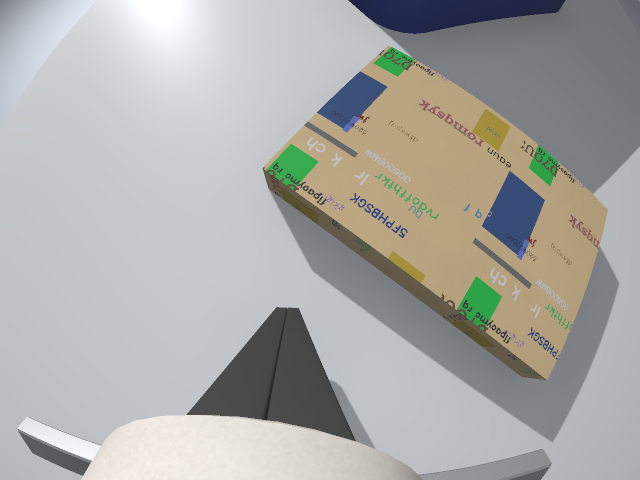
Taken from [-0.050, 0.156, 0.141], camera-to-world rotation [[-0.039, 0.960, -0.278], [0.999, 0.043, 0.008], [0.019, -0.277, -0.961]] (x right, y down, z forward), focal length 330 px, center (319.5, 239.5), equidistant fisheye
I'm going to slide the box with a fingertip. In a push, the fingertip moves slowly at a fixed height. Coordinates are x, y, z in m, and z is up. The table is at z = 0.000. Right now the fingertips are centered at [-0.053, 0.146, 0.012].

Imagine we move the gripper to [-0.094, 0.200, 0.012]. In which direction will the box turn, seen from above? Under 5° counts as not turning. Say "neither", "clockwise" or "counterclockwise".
neither

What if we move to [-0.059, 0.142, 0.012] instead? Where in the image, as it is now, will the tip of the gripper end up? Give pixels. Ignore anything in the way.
[279, 308]
